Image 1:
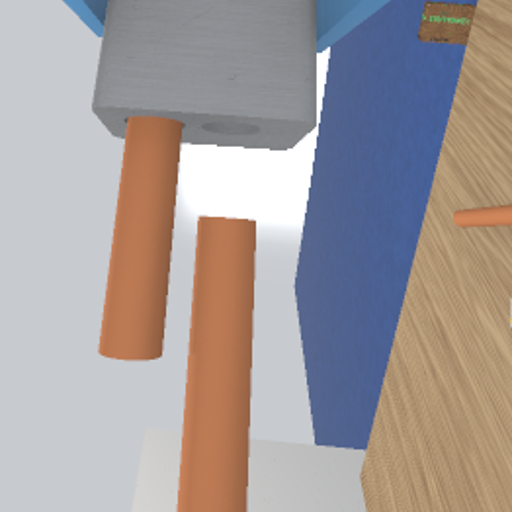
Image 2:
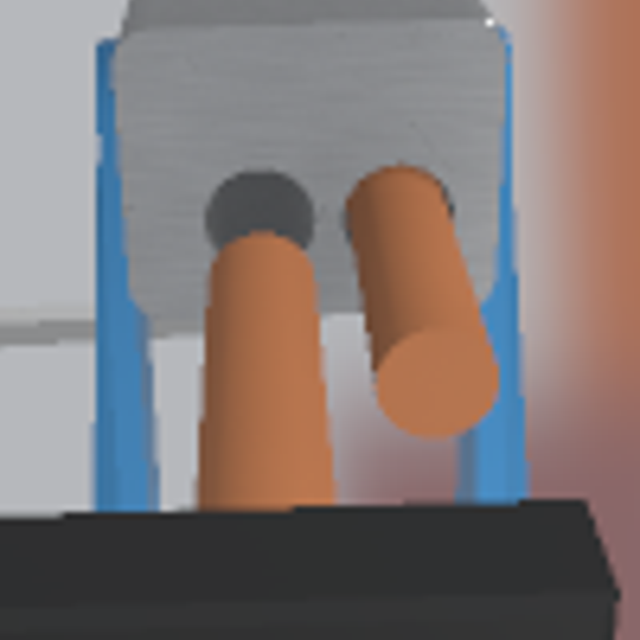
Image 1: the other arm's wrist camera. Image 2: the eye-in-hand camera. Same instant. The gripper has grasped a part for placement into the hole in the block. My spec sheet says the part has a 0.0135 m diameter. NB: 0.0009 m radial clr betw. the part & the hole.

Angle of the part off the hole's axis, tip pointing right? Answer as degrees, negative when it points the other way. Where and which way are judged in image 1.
0.0
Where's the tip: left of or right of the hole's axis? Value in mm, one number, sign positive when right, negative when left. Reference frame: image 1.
0.0
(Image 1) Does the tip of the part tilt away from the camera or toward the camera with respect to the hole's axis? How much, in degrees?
0.0 degrees
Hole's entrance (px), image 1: (232, 128)
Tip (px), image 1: (227, 218)
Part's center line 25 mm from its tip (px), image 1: (220, 341)
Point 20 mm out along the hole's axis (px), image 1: (227, 214)
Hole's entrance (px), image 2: (260, 221)
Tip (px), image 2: (261, 283)
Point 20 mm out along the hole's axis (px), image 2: (261, 280)
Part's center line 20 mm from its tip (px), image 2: (262, 355)
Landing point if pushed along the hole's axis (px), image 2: (260, 221)
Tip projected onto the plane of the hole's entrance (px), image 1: (232, 128)
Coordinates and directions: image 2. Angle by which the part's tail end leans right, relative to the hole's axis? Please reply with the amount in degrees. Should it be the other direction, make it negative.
0.0
